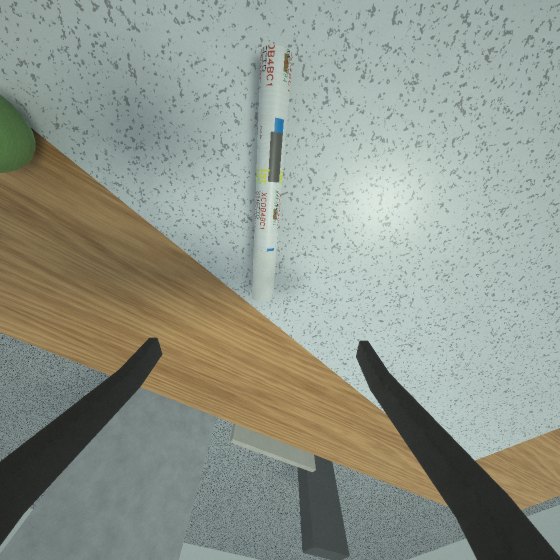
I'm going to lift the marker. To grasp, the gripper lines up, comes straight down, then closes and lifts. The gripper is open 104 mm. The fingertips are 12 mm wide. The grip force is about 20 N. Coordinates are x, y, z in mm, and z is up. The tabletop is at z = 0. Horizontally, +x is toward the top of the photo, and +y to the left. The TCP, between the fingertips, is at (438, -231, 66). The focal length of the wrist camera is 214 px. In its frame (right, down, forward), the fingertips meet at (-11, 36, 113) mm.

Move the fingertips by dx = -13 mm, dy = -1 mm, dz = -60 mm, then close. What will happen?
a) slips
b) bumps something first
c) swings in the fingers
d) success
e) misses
e

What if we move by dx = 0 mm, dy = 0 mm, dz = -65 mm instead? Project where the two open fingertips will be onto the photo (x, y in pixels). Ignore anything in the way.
(201, 288) and (331, 290)

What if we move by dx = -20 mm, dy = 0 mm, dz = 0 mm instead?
(168, 373) and (351, 375)

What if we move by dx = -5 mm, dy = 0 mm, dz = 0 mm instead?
(162, 354) and (355, 356)

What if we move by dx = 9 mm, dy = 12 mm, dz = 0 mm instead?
(132, 333) and (335, 336)

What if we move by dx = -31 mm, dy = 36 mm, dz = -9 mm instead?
(121, 374) and (287, 376)

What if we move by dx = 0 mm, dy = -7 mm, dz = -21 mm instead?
(189, 322) and (357, 324)

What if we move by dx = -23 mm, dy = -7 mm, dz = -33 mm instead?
(200, 338) and (346, 339)
